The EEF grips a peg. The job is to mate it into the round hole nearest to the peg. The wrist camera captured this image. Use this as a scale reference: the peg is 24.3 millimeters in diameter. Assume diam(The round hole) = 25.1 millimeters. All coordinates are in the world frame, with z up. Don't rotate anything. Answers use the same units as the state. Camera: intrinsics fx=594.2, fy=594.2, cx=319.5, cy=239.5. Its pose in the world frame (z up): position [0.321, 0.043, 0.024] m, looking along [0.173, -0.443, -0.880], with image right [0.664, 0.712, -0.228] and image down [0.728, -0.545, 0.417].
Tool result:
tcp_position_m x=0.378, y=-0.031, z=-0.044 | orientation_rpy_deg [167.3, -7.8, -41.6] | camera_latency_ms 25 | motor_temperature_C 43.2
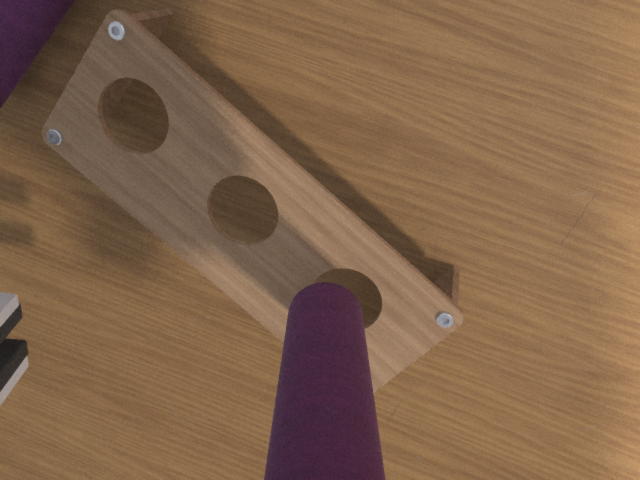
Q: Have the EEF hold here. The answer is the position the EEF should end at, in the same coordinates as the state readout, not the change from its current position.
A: x=0.378, y=-0.031, z=-0.044
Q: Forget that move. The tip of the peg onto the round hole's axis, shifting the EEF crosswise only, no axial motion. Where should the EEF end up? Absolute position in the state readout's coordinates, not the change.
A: x=0.381, y=-0.028, z=-0.044
